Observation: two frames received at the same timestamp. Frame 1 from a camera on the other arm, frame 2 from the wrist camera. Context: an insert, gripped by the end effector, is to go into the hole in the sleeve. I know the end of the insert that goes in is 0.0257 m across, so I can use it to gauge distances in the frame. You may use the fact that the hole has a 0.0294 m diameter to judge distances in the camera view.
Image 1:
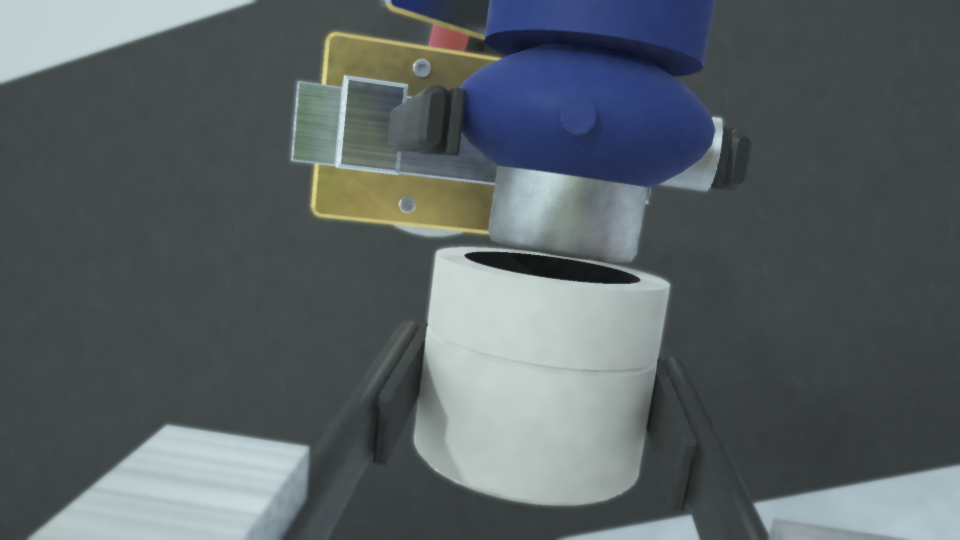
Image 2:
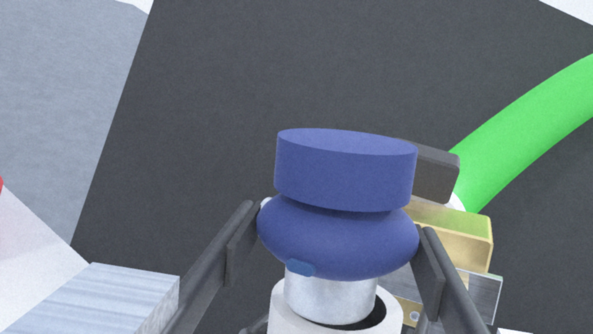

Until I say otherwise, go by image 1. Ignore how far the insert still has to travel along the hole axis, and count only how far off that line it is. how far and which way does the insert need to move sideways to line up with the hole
1.1 mm left

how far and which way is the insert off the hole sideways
1.1 mm right

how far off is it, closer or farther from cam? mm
farther, 5.2 mm

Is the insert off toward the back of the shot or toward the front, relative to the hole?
Toward the back
